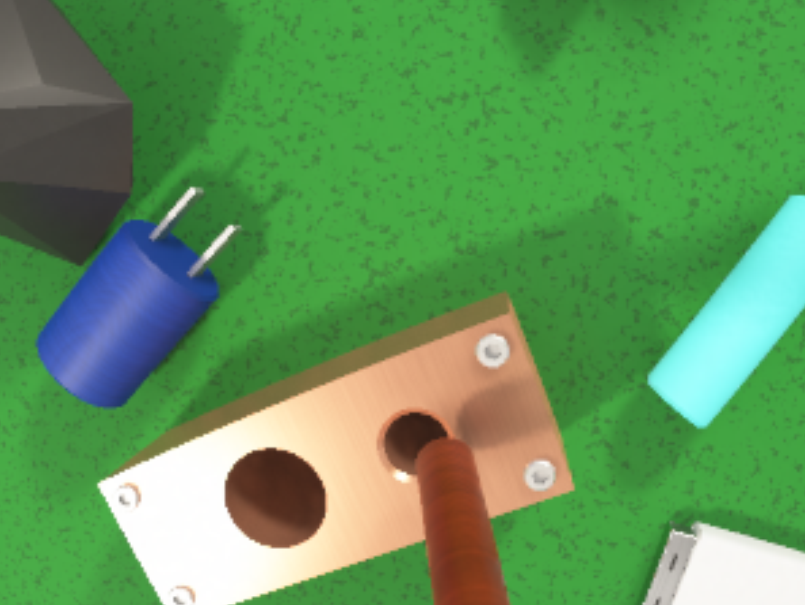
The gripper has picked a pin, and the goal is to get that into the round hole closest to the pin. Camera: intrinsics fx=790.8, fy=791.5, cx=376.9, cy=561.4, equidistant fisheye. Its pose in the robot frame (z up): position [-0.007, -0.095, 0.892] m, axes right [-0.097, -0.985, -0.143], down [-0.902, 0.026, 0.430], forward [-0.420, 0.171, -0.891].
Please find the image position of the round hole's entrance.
(416, 446)
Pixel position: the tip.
(445, 463)
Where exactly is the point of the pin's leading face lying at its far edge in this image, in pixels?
(437, 488)
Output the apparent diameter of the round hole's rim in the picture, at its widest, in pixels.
67 px
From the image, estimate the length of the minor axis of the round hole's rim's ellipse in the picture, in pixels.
63 px
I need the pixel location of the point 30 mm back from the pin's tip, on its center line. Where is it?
(464, 566)
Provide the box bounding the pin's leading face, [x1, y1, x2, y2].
[415, 437, 474, 488]
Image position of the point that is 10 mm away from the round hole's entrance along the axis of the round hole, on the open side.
(410, 462)
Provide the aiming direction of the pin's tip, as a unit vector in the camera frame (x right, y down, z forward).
[-0.03, -0.62, 0.79]
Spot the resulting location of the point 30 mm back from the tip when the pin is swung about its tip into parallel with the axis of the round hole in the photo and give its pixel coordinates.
(432, 528)
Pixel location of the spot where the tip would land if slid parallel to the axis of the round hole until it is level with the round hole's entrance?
(448, 447)
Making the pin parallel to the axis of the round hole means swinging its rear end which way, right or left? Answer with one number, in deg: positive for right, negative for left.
-12
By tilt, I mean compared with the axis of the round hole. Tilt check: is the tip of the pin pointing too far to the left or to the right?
left
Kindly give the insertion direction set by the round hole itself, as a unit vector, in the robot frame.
[0.00, 0.00, -1.00]
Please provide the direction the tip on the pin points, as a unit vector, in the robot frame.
[0.23, 0.15, -0.96]
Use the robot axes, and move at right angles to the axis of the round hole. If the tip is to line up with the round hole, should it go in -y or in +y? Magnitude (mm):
+y, 6.4 mm
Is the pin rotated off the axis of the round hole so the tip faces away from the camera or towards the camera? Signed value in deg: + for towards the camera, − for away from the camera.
10
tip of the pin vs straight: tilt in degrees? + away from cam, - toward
-10°
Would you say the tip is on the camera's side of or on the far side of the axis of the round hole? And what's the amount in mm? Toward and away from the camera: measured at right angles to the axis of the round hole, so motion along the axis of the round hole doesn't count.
Camera's side, 1.6 mm
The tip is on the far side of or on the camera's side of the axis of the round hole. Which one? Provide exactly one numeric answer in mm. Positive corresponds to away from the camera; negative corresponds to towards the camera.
-1.6
